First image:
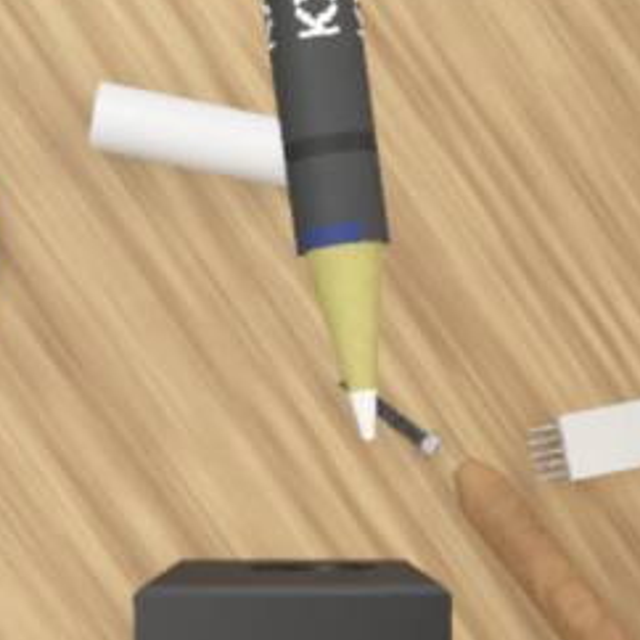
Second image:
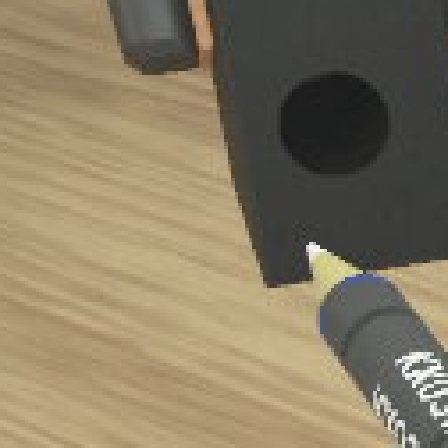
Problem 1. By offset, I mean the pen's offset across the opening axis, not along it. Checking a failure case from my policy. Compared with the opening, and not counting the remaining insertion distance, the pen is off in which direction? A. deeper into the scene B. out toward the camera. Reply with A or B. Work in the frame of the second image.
A
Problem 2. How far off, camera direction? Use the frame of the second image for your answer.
5.9 mm too far from the camera.
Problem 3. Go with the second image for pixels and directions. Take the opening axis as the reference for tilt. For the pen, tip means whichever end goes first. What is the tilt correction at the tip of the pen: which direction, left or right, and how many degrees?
Right, 8°
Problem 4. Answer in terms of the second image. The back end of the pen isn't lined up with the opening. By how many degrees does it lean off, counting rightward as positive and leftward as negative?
+8°
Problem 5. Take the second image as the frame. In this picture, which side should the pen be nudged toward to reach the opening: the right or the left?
It should be nudged toward the right.
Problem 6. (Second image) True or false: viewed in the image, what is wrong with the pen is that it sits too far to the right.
False
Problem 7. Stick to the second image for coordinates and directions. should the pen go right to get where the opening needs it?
yes
